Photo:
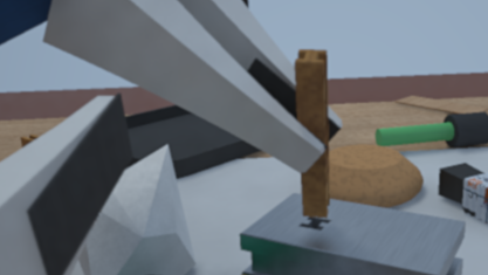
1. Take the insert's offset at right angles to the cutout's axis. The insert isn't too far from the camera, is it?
No, it isn't.
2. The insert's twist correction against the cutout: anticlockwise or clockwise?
The twist correction is clockwise.
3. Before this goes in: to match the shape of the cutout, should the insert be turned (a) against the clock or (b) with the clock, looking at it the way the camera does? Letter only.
b
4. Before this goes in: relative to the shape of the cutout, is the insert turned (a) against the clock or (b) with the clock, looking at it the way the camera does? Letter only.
a
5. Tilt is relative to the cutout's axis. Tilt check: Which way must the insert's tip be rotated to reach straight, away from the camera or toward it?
The tip must be rotated 19° toward the camera.
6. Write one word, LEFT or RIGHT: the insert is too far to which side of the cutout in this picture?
RIGHT
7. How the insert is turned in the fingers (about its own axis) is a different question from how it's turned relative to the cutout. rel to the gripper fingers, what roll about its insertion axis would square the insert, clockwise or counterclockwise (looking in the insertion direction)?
clockwise
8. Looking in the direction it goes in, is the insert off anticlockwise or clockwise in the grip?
anticlockwise
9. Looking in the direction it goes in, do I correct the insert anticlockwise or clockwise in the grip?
clockwise
